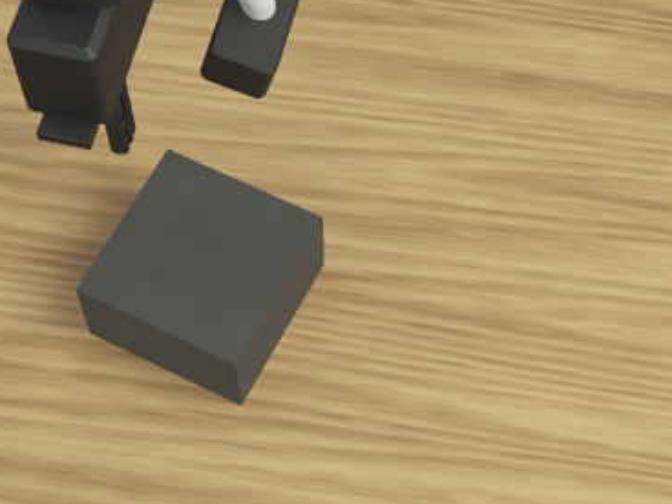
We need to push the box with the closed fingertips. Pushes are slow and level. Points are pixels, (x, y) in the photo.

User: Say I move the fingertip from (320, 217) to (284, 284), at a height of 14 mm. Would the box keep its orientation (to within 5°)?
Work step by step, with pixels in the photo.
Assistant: In the photo, it goes mostly down.
The center of mass is at (204, 276). Projected to the push's height, it's at (205, 285).
The push's line passes right of the center of mass.
Pushing down, right of the center of mass, turns it clockwise.
Answer: No
